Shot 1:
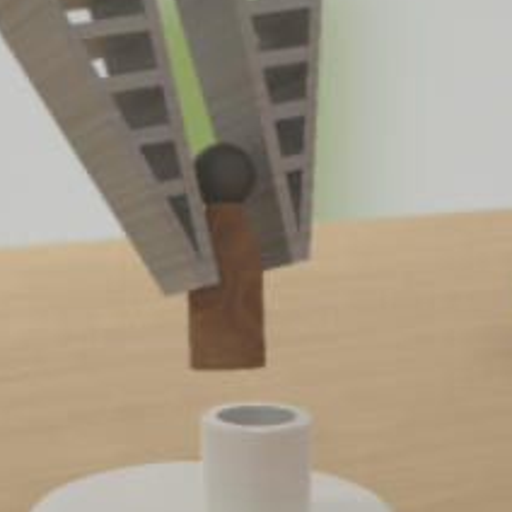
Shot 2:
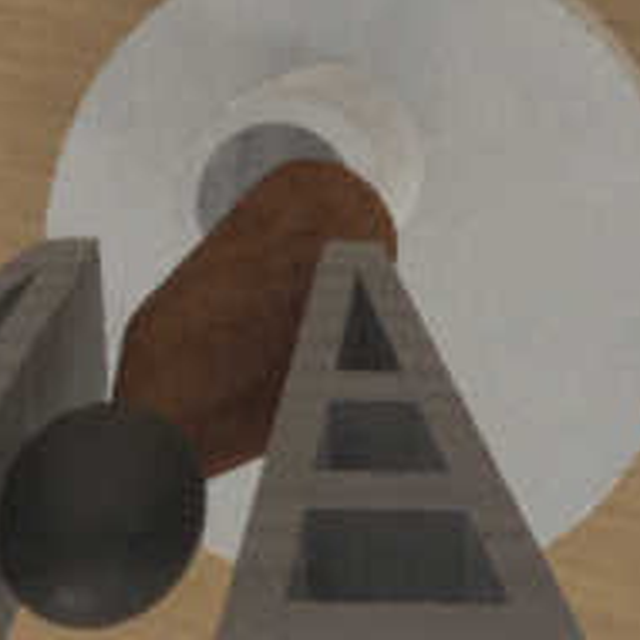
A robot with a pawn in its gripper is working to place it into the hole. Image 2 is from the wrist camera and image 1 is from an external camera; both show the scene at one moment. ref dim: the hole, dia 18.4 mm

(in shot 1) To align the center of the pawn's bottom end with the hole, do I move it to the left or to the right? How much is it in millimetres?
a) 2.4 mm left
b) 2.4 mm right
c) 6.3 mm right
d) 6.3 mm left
c
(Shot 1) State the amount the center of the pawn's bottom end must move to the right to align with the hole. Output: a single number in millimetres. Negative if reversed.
6.3
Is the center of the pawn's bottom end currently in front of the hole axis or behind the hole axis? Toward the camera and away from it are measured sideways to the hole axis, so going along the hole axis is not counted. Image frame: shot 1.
in front
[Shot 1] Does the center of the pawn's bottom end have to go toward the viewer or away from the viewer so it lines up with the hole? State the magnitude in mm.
away, 5.1 mm
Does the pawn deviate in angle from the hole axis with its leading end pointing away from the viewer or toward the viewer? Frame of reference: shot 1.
toward
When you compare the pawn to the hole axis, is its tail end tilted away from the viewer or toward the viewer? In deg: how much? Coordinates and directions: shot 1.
away, 16°
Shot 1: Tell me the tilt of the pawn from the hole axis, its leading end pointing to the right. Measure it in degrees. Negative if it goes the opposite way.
2
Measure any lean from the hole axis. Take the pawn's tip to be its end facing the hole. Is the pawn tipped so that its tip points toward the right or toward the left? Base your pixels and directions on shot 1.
Its tip points toward the right.
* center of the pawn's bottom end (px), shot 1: [227, 368]
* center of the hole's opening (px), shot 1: [256, 415]
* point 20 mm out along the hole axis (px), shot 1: [256, 328]
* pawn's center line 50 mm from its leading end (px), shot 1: [220, 144]
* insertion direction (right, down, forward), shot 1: [0.02, 0.98, 0.20]
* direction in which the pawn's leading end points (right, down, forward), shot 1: [0.02, 1.00, -0.08]
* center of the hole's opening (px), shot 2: [276, 205]
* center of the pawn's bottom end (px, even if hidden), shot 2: [321, 232]
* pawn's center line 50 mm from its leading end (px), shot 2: [46, 582]
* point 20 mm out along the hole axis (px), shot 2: [219, 253]
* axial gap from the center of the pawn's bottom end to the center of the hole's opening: 12.1 mm
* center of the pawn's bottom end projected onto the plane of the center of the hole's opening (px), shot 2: [347, 205]
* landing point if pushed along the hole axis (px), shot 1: [228, 421]
